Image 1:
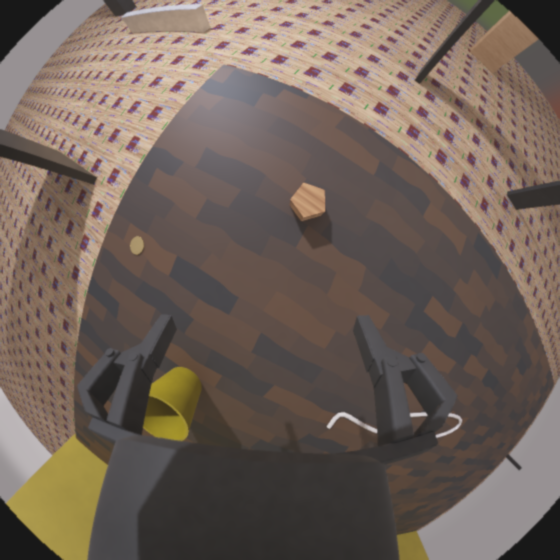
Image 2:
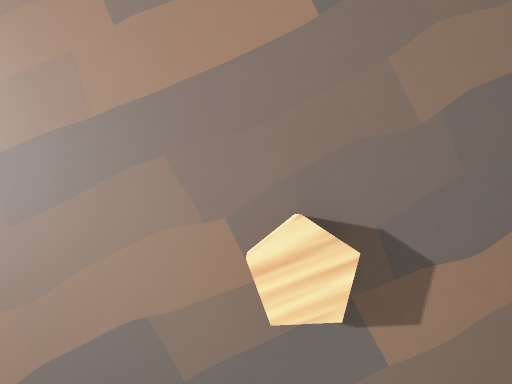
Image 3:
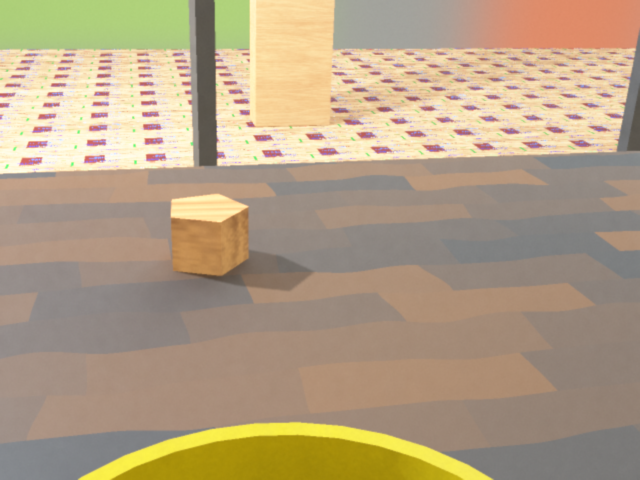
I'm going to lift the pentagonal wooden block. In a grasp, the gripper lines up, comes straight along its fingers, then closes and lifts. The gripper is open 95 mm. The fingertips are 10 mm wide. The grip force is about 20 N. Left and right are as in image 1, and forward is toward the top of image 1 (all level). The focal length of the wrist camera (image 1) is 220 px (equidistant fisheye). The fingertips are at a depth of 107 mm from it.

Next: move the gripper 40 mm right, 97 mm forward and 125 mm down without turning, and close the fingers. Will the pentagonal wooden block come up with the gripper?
Yes

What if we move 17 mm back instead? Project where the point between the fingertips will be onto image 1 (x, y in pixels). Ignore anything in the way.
[262, 356]

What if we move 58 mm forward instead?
[260, 205]
